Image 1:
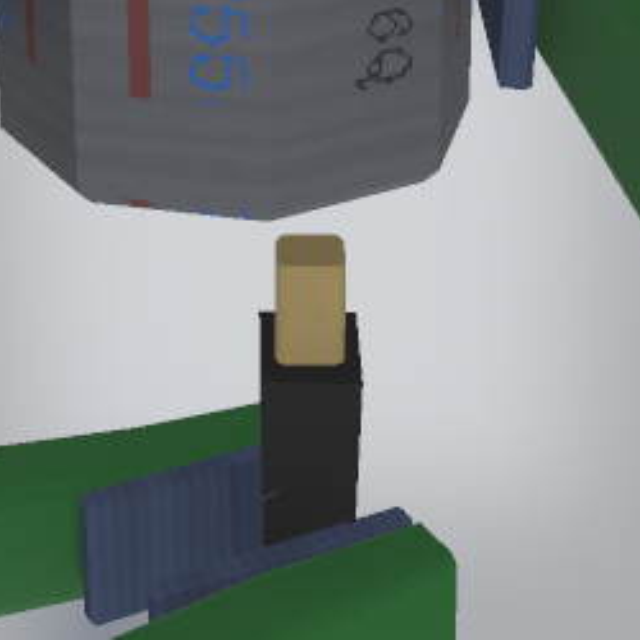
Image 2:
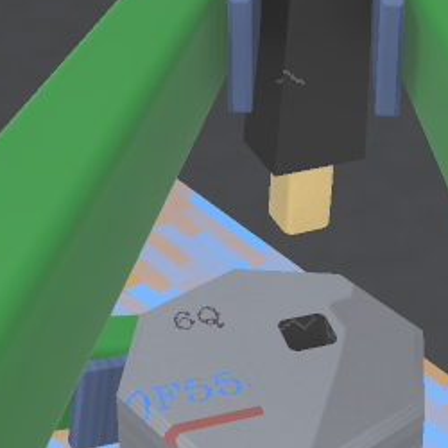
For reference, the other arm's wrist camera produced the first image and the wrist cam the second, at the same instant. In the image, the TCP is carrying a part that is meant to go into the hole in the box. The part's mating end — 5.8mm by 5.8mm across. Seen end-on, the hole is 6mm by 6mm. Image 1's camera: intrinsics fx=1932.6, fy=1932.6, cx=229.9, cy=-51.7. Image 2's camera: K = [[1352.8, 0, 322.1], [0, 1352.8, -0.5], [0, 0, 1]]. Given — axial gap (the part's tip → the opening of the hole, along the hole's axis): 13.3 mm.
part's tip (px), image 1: x=310, y=250
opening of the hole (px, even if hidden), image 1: x=262, y=103
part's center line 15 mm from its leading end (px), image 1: x=308, y=403
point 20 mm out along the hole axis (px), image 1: x=264, y=324
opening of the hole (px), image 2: x=307, y=331
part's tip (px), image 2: x=298, y=218
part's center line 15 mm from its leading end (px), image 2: x=306, y=105
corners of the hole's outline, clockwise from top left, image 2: x=275, y=321, x=323, y=311, x=340, y=342, x=291, y=352
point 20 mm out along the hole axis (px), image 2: x=310, y=187
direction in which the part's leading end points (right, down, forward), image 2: [-0.07, 0.91, 0.40]
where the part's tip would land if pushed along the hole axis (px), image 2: x=296, y=312
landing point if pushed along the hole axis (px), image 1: x=310, y=101
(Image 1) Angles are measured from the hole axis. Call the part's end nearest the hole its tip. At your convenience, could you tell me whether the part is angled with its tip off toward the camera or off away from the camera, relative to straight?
Toward
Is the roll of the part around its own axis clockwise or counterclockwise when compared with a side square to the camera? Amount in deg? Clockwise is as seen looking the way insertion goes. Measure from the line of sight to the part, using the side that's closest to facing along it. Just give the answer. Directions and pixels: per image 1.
1.9° clockwise
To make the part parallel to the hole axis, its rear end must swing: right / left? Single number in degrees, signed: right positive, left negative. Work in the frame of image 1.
0.5
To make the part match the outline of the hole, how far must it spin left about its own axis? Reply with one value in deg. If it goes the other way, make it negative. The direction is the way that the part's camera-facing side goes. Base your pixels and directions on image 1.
-7.5
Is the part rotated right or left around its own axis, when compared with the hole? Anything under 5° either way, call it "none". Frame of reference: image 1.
left
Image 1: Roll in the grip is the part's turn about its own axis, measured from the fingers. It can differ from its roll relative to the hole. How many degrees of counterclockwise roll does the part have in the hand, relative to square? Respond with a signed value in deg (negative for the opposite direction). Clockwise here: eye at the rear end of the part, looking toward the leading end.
27.2
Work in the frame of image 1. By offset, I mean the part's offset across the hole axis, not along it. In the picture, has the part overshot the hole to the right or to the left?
It has overshot to the right.
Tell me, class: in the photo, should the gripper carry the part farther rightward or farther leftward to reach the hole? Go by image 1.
It should carry it farther leftward.
